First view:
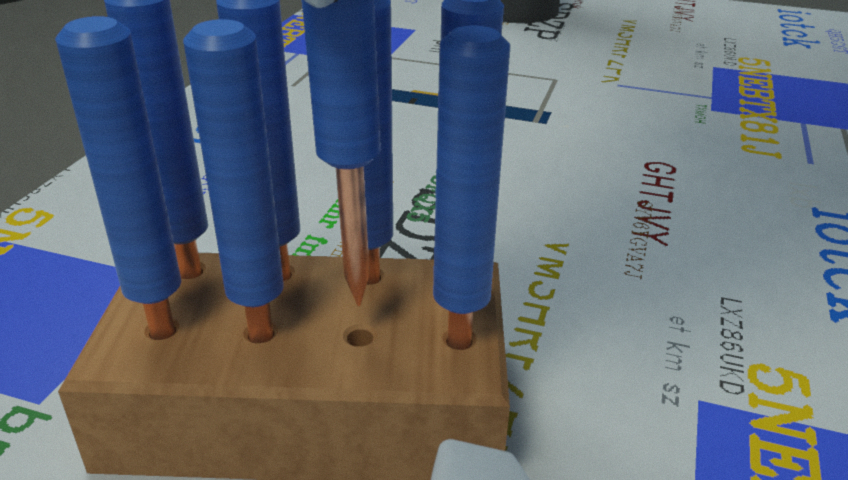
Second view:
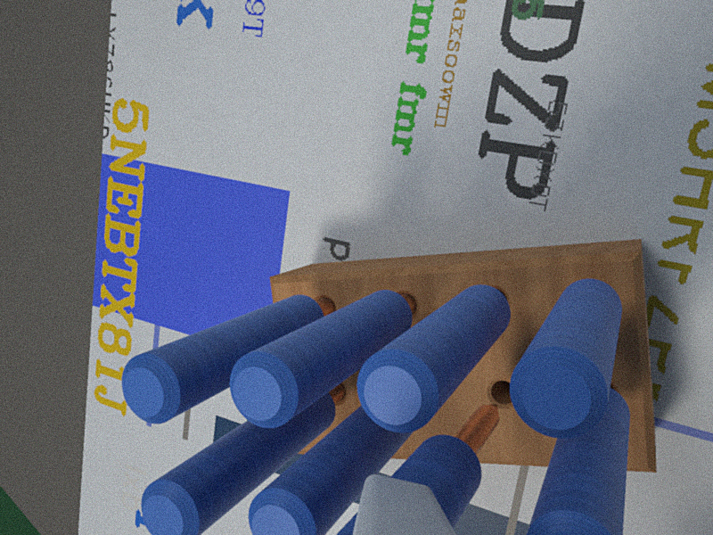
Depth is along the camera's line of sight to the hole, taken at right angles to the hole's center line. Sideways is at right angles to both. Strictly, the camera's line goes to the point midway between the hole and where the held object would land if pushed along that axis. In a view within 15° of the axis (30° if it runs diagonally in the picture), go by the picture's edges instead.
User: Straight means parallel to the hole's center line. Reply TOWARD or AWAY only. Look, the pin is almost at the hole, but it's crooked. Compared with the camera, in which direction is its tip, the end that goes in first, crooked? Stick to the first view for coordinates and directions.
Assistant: TOWARD
